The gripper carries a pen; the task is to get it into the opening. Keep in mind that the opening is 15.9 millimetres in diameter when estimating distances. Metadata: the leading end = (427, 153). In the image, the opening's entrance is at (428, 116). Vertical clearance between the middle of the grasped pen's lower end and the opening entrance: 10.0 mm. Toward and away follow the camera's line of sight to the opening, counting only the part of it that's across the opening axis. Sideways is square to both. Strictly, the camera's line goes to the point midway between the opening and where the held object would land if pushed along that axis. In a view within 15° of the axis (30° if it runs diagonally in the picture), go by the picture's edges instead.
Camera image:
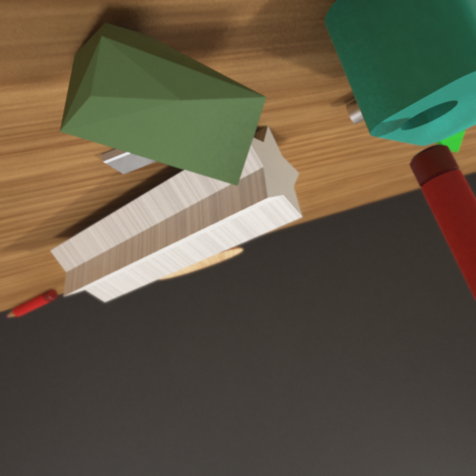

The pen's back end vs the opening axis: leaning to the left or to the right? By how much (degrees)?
3° right

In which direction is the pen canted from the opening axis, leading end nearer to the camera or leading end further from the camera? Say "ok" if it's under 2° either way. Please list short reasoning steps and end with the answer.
If it were straight, the pen would be seen about 81° from end-on
It's seen about 72° from end-on
Its back end leans 81 - 72 = 9° nearer to the camera, so its leading end points further from the camera
Final answer: Further

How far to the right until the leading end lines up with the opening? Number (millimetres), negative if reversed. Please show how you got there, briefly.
Leading end at (427, 153), opening at (428, 116)
Gap along the axis ≈ 10.0 mm
Pushed straight in, it lands at (413, 121)
Its miss has a component of 15.9 px to the left
Scale that way ≈ 3.97 px/mm
Offset = 15.9 / 3.97 = 4.0 mm
Final answer: 4.0
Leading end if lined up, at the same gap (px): (442, 148)
